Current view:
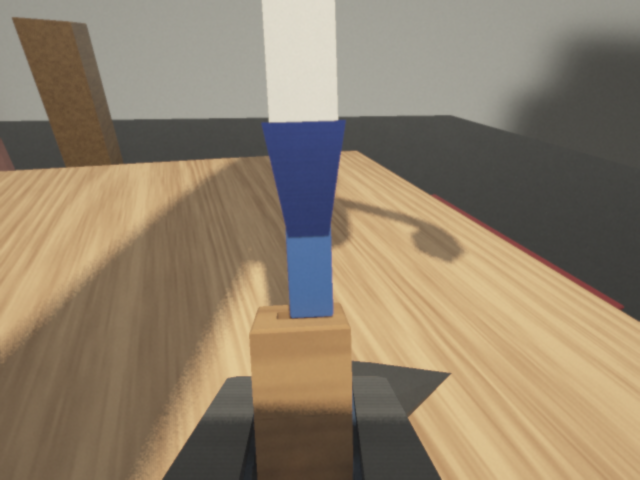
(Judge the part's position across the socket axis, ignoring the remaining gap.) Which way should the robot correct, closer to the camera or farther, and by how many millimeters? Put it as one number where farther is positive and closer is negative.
+1 mm
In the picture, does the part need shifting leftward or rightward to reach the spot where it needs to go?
It needs shifting leftward.
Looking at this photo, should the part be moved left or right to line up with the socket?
It should be moved left.
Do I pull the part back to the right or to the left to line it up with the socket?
left
